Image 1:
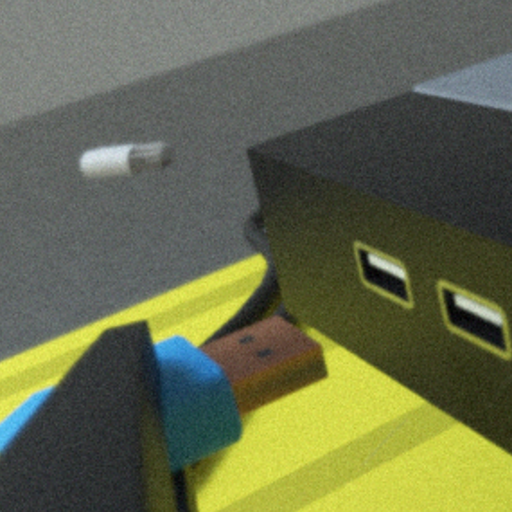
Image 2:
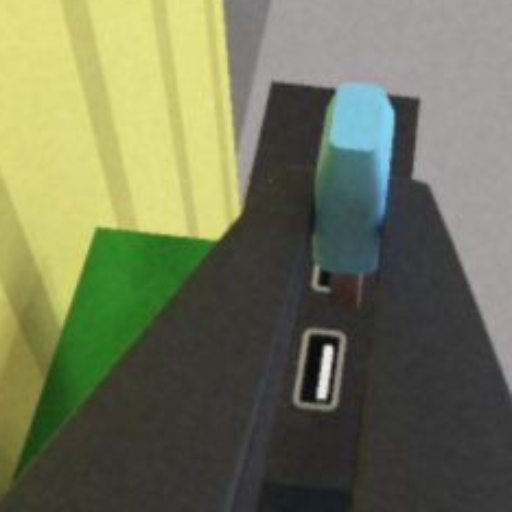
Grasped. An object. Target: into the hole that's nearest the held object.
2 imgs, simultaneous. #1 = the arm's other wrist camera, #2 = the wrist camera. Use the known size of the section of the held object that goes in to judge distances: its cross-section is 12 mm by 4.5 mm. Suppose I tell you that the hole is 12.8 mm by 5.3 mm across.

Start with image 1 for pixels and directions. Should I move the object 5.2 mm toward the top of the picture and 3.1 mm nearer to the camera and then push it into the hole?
Not yet. That move goes the wrong way. Move the object 5.2 mm toward the bottom of the picture and 3.1 mm nearer to the camera. Then slide it straight in.

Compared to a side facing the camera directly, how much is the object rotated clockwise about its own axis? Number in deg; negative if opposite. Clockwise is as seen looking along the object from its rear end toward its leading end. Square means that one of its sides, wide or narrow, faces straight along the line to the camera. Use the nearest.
26
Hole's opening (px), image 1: [473, 318]
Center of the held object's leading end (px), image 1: [303, 344]
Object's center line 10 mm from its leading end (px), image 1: [227, 377]
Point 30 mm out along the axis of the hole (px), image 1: [253, 415]
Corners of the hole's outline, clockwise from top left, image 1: [441, 285], [501, 313], [508, 353], [448, 323]
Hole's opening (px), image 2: [320, 368]
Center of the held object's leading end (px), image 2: [348, 274]
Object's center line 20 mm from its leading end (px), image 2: [353, 193]
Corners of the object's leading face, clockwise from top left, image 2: [338, 241], [366, 244], [358, 309], [328, 306]
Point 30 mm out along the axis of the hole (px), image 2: [324, 264]
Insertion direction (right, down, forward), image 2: [-0.08, 0.65, 0.75]
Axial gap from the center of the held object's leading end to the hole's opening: 20.3 mm
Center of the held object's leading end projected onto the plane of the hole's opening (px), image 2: [343, 343]
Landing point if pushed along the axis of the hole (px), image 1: [446, 284]

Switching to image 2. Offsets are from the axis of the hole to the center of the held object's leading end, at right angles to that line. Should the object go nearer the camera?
Yes

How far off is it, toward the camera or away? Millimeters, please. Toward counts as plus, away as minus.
-4.9 mm
